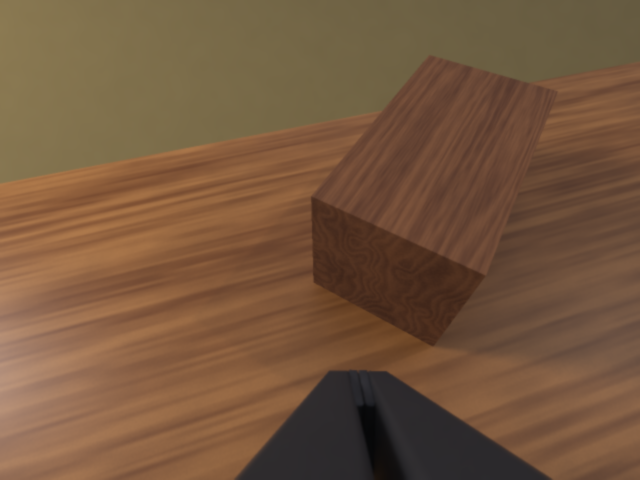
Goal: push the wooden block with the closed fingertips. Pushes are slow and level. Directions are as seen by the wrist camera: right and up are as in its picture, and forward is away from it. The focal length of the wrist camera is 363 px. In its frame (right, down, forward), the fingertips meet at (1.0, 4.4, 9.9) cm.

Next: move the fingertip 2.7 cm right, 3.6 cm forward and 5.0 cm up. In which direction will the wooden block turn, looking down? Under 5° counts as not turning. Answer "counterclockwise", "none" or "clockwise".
none

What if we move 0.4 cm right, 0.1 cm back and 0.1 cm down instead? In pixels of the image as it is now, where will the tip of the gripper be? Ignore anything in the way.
(371, 403)
